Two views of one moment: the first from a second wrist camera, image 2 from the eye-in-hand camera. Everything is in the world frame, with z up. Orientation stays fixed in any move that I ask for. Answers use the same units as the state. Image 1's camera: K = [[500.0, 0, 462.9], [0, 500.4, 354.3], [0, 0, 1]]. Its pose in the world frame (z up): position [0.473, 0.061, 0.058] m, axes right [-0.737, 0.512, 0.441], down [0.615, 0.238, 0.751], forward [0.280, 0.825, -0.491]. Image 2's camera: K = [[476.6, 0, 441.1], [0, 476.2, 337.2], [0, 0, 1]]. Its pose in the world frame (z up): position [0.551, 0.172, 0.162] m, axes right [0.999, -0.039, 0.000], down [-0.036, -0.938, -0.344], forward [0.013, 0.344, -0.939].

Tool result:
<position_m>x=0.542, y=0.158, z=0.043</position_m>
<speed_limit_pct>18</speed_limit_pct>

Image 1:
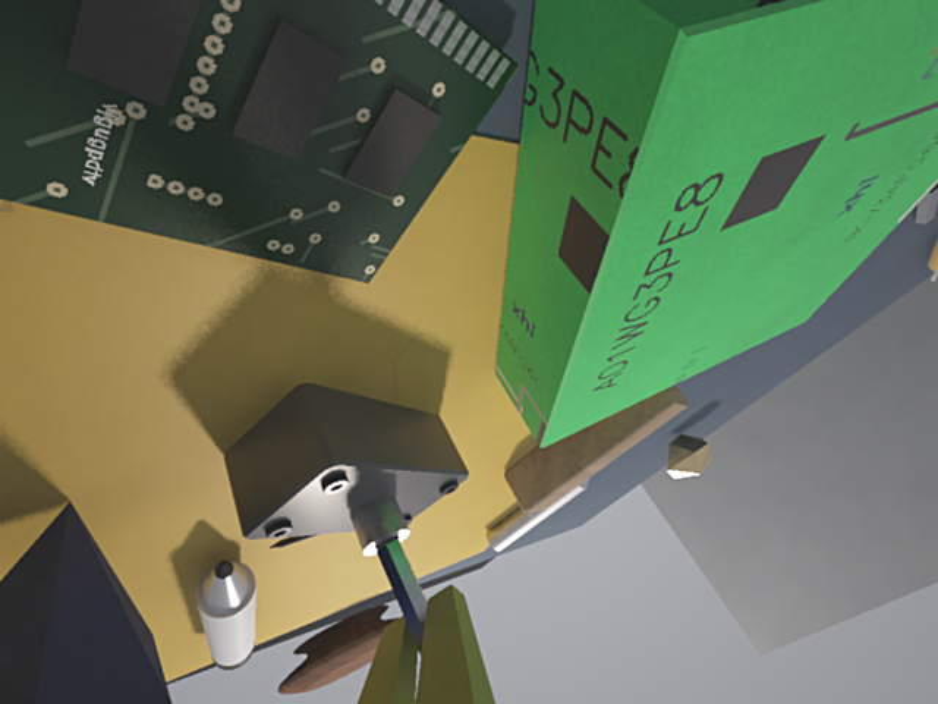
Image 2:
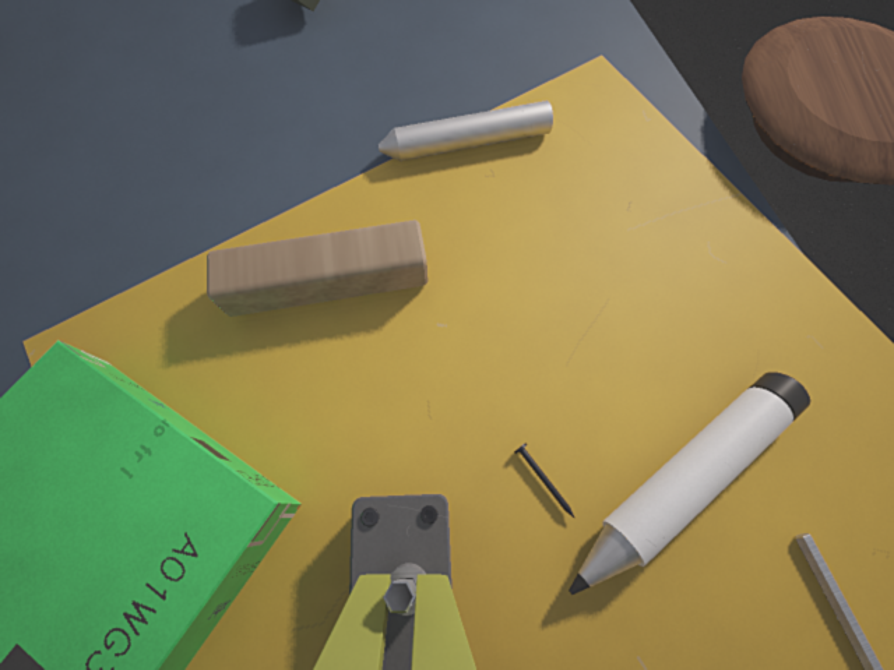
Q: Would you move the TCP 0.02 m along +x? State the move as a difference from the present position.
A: x=0.020, y=0.000, z=0.000

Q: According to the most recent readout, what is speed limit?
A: 18%

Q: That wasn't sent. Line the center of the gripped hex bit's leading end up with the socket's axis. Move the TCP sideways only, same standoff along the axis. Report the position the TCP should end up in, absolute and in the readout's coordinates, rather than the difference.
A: x=0.542, y=0.158, z=0.043
